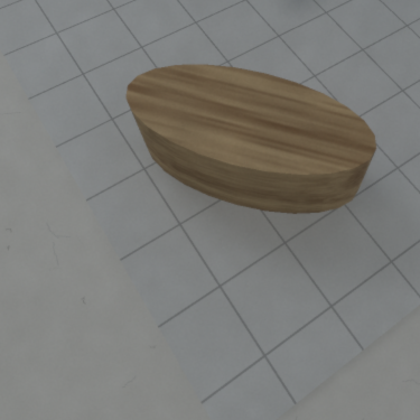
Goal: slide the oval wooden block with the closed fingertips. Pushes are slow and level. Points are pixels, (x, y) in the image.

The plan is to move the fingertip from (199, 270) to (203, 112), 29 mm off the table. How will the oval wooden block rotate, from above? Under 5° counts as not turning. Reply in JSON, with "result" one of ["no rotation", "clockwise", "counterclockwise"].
{"result": "clockwise"}

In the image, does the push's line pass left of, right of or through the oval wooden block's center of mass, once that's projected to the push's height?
Left of it

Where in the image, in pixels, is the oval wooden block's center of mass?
(250, 141)
